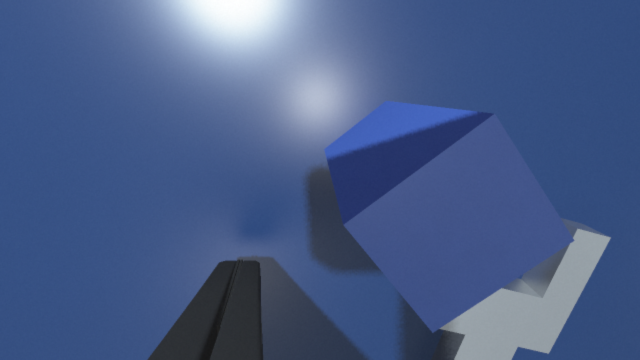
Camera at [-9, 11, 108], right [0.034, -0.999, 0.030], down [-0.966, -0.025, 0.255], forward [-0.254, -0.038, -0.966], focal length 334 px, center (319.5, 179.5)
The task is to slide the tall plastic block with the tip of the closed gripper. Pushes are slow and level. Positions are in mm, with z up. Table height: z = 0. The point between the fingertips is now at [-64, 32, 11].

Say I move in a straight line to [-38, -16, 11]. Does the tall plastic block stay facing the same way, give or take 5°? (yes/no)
no
